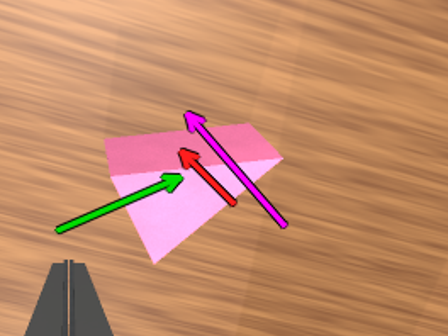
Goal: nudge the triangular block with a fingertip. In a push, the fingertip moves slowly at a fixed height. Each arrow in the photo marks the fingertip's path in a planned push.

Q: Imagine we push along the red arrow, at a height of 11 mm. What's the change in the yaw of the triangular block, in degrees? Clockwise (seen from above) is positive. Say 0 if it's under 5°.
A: -45
